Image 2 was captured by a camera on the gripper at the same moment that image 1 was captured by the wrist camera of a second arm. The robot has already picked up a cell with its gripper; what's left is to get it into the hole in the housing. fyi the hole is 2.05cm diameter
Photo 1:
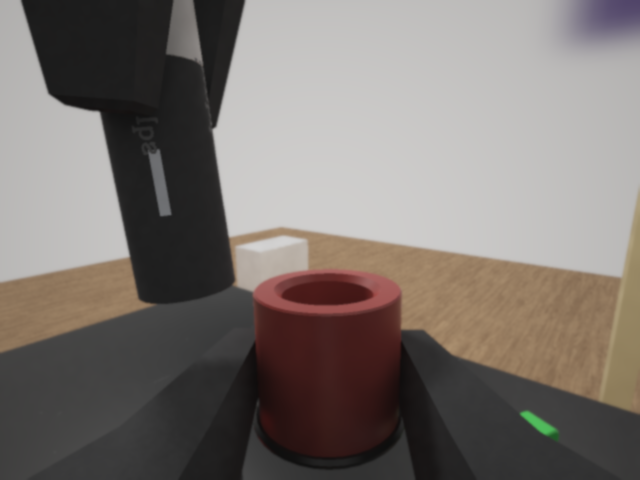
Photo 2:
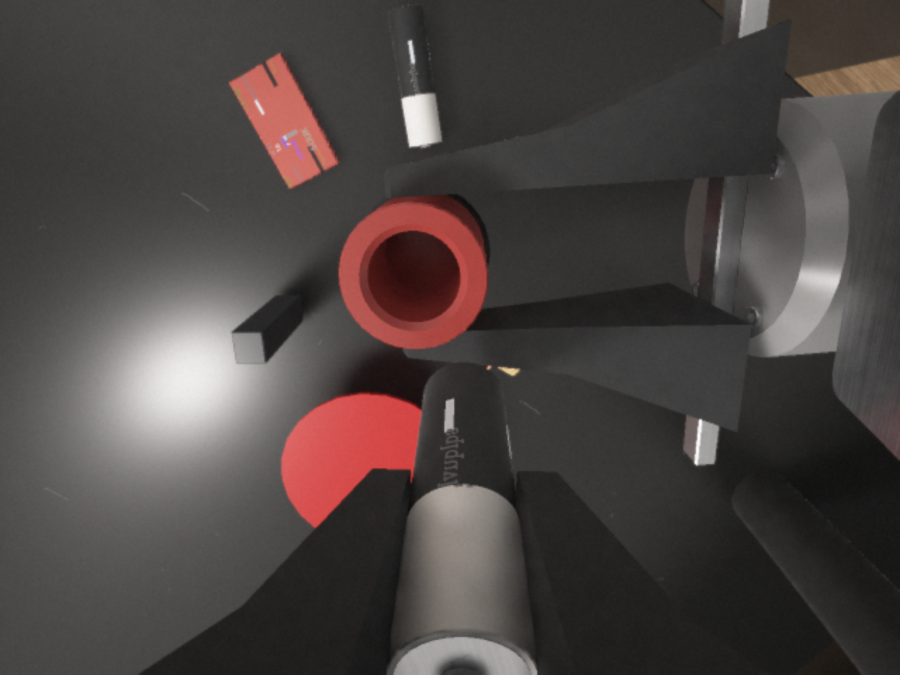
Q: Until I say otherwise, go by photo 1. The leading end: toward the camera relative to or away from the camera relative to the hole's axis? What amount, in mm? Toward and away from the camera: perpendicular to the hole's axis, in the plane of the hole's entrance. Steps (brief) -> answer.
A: Photo 1: leading end at [189, 289], hole at [327, 287]
Photo 2: leading end at [463, 396], hole at [413, 279]
Let g be the gap along the axis, d the offset away from photo 1's camera, and s the offset to the right in photo 1
s ≈ -28.6 mm
In photo 1 it looks -0.1 mm out along the axis: 0.95 g + 0.29 d + 0.05 s = -0.1
In photo 2 it looks 20.6 mm across the axis (right is positive): -0.79 d - 0.61 s = 20.6
Solving: g = 2.6 mm, d = -4.0 mm
Answer: Toward, 4.0 mm
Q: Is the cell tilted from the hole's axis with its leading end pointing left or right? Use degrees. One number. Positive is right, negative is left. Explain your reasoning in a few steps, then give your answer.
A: Leading end at [189, 289]
30 mm back along its center line: [161, 132]
If it were straight, that would be at [175, 131]
The difference has a component of 14.7 px left
At about 5.76 px/mm, that's 14.7 / 5.76 = 2.6 mm
Its rear end leans asin(2.6 / 30) = 5° that way, so its leading end points right
Answer: 5
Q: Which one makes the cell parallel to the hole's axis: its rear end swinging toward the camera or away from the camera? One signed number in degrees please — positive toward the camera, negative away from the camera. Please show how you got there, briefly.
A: Leading end at [189, 289]
30 mm back along its center line: [161, 132]
If it were straight, that would be at [175, 131]
The difference has a component of 0.7 px away from the camera
At about 1.38 px/mm, that's 0.7 / 1.38 = 0.5 mm
Its rear end leans asin(0.5 / 30) = 1° that way, so its leading end points toward the camera
Answer: 1
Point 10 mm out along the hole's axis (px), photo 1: [326, 242]
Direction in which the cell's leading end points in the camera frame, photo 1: [0.10, 0.98, 0.20]
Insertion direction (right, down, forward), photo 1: [0.02, 0.98, 0.20]
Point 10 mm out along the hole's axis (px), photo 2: [408, 291]
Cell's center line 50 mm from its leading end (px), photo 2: [462, 577]
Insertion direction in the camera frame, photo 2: [0.03, -0.36, 0.93]
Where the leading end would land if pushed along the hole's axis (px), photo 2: [463, 391]
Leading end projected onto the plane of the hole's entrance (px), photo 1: [190, 302]
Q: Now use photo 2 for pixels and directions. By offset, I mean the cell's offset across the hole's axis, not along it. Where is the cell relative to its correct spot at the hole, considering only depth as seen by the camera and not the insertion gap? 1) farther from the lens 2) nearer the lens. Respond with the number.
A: 1
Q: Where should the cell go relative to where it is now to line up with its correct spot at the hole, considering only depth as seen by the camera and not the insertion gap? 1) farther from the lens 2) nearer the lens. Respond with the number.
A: 2
